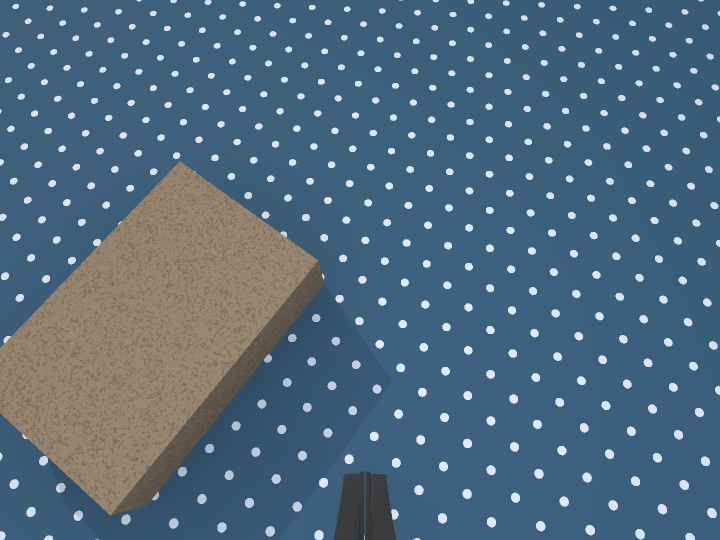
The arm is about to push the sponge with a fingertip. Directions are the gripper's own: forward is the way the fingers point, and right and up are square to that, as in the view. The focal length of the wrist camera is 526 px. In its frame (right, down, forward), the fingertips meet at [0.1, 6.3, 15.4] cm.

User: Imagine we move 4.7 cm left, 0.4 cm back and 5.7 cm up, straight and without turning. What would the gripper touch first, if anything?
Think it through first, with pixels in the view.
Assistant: Path of the gripper's tip: [364, 484] to [184, 302]
Height above the table: 1.7 cm to 5.0 cm
Nothing is in the way.
Answer: Nothing
